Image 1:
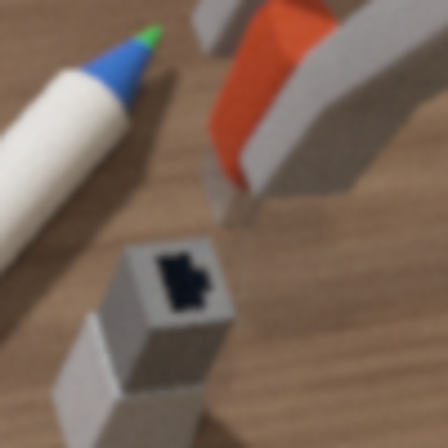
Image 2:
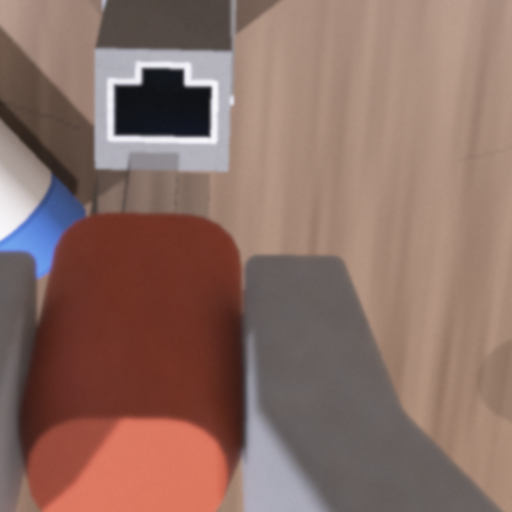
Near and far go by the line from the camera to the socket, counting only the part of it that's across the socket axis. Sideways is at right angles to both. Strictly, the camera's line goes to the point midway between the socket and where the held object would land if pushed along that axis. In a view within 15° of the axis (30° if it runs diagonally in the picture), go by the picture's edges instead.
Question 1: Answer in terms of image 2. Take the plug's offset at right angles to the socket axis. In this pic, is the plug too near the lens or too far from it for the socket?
Too near

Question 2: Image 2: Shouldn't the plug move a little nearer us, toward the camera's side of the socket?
No

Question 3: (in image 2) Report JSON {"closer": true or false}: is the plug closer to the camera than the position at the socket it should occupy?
{"closer": true}
